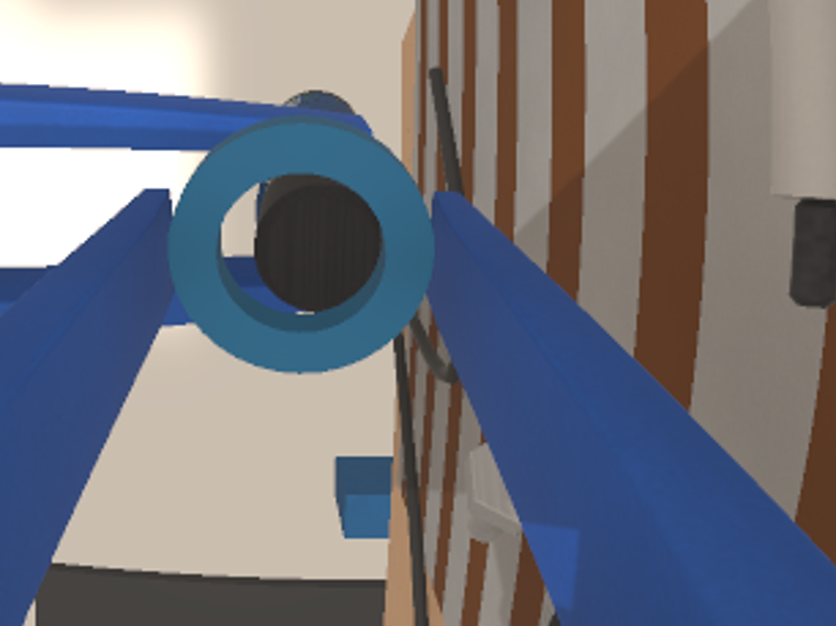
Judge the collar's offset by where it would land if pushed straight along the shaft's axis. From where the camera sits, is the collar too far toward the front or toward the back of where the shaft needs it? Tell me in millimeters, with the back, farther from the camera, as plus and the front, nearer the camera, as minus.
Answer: -4.1 mm

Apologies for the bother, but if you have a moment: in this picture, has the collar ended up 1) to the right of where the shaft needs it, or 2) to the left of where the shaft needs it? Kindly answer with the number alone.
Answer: 2

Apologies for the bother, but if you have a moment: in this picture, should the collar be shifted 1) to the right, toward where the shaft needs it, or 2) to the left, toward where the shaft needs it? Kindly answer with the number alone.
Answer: 1

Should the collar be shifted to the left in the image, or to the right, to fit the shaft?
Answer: It should be shifted to the right.
